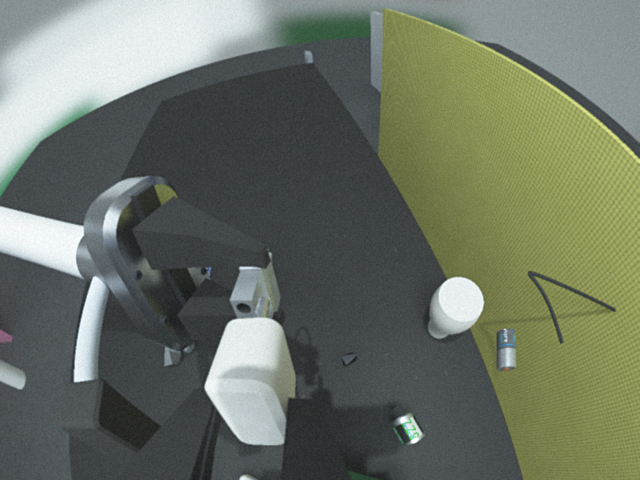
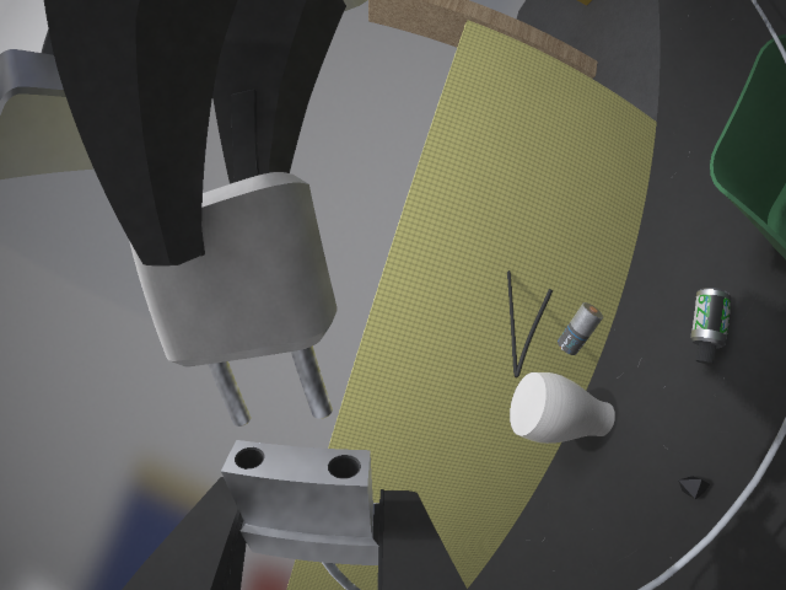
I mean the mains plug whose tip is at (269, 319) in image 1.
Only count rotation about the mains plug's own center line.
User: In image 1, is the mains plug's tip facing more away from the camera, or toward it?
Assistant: Away

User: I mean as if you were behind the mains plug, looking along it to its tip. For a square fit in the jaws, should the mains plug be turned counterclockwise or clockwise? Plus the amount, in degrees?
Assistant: 8° clockwise

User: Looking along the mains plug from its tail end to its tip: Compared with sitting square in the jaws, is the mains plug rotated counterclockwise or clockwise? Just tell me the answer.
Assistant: Counterclockwise

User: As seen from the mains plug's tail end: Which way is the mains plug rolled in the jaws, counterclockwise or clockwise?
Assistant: Counterclockwise

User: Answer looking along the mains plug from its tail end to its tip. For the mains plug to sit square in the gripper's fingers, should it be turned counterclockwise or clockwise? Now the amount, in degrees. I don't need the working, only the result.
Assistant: 8° clockwise
